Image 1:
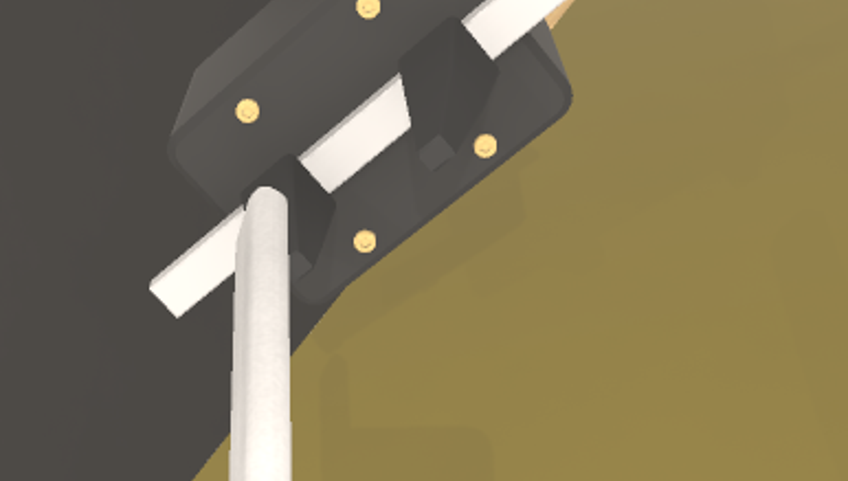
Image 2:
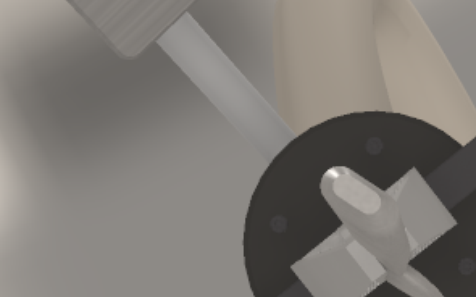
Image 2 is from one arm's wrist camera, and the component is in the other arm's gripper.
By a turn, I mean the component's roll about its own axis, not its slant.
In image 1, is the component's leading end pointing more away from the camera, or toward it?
away
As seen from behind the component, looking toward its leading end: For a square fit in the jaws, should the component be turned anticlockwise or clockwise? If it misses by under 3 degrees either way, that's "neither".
anticlockwise
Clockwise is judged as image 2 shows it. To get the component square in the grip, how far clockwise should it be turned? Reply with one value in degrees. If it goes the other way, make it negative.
18
